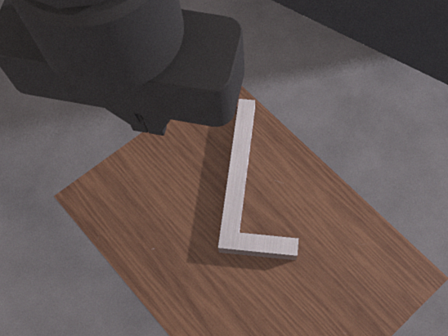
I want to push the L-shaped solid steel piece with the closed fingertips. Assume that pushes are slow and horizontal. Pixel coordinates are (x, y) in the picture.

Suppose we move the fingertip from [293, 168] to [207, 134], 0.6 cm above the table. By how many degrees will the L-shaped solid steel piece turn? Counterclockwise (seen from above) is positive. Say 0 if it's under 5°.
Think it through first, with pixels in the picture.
In the picture, it goes mostly left.
The center of mass is at [245, 190].
The push's line passes above the center of mass.
Pushing left, above the center of mass, turns it counterclockwise.
Answer: 29
